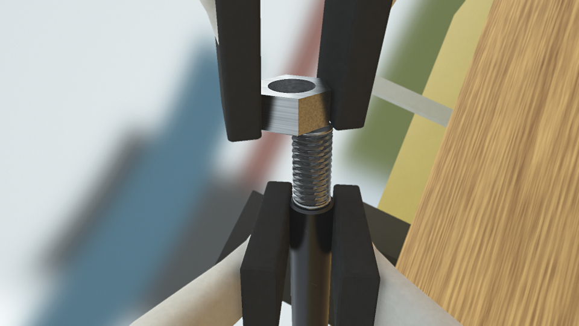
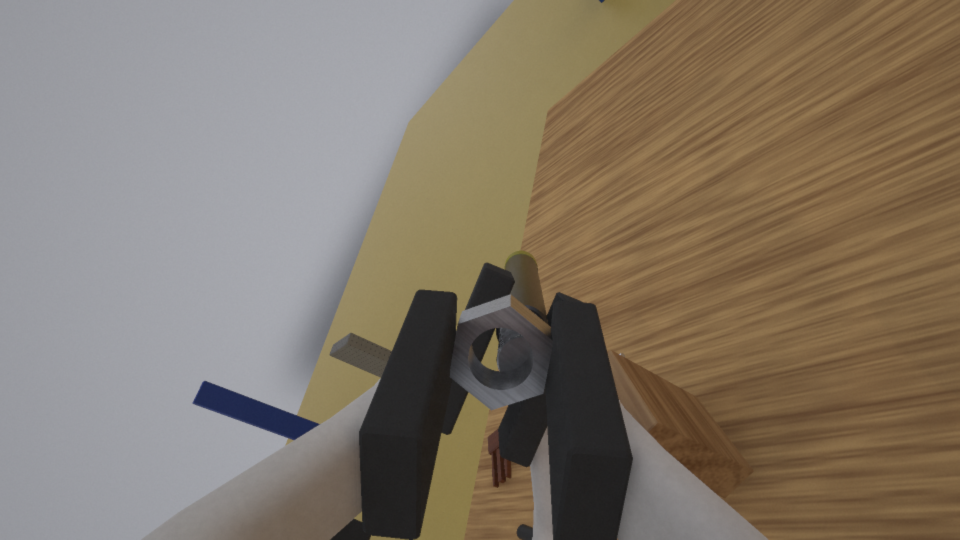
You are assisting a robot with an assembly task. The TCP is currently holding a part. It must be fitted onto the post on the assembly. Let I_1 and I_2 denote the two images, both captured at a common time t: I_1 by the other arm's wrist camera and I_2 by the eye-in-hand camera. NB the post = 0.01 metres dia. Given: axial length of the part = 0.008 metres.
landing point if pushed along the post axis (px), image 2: (501, 342)

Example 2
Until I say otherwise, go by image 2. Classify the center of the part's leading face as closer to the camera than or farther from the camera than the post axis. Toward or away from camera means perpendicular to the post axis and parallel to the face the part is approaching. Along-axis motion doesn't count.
closer
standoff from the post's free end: 0 mm
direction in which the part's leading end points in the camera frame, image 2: [0.07, -0.19, 0.98]
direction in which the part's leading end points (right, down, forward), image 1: [0.01, 0.87, 0.49]
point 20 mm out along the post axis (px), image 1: (313, 34)
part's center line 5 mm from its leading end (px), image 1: (291, 100)
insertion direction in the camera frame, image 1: [0.02, 0.89, 0.46]
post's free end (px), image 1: (312, 125)

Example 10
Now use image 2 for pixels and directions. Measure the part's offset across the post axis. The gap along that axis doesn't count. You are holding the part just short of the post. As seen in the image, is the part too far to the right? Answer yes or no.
No

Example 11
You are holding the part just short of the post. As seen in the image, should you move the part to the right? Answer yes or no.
Yes
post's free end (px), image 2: (523, 361)
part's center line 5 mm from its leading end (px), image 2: (501, 352)
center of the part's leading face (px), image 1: (291, 120)
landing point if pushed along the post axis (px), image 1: (291, 122)

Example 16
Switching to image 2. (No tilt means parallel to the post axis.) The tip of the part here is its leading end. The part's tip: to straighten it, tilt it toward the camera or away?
Away, by 2°.

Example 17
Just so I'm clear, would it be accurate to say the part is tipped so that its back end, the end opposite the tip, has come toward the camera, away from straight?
No
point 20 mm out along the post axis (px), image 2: (524, 404)
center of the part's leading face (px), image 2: (501, 342)
